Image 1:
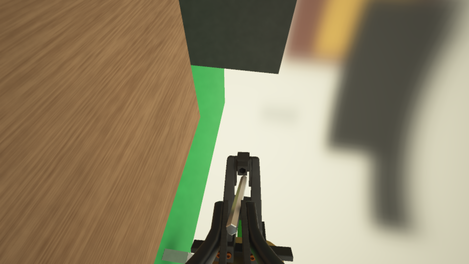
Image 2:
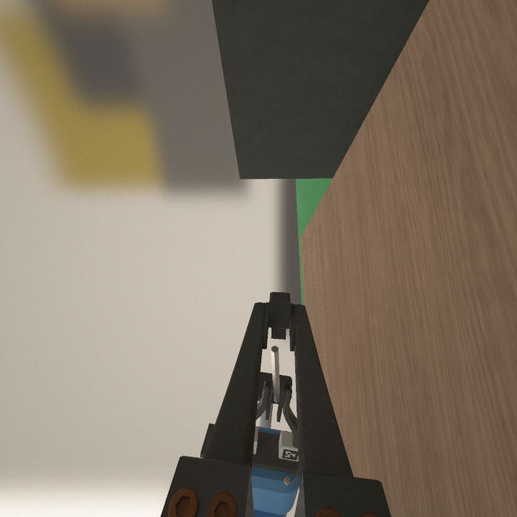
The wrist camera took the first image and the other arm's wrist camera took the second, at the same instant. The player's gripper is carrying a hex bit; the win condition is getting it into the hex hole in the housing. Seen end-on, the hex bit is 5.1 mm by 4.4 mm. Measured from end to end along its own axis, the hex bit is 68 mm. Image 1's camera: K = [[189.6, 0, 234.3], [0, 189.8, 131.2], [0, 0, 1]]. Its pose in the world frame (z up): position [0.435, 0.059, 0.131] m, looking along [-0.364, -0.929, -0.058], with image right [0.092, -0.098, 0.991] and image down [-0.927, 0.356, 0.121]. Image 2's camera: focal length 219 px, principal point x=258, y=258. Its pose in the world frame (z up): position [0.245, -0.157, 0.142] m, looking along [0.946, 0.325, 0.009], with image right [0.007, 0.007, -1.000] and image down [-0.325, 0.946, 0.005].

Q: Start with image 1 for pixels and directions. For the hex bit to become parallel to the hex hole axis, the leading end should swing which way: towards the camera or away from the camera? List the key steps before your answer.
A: Leading end at x=244, y=178
50 mm back along its center line: x=236, y=209
If it were straight, that would be at x=239, y=234
The difference has a component of 21.1 px towards the camera
At about 1.48 px/mm, that's 21.1 / 1.48 = 14.3 mm
Its back end leans asin(14.3 / 50) = 17° that way, so its leading end points away from the camera
Answer: towards
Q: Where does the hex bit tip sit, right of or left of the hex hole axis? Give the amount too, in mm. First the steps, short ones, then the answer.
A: Leading end at x=244, y=178, hex hole at x=242, y=170
Gap along the axis ≈ 11.5 mm
Pushed straight in, it lands at x=244, y=170
Its miss has a component of 2.3 px right
Scale that way ≈ 1.22 px/mm
Offset = 2.3 / 1.22 = 1.9 mm
Answer: right, 1.9 mm
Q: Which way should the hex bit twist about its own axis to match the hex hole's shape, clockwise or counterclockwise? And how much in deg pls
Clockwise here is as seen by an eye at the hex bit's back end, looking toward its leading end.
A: Can't tell exactly from this view: probably between 16° clockwise and 24° counterclockwise. A closer look or another angle would help.
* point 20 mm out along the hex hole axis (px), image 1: x=240, y=186
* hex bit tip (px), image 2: x=274, y=348
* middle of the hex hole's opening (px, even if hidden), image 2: x=278, y=333
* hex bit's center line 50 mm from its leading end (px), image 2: x=276, y=388
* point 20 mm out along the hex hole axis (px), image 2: x=277, y=361
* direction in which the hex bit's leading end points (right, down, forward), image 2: [-0.07, -0.81, -0.58]
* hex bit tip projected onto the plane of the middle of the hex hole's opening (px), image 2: x=275, y=332
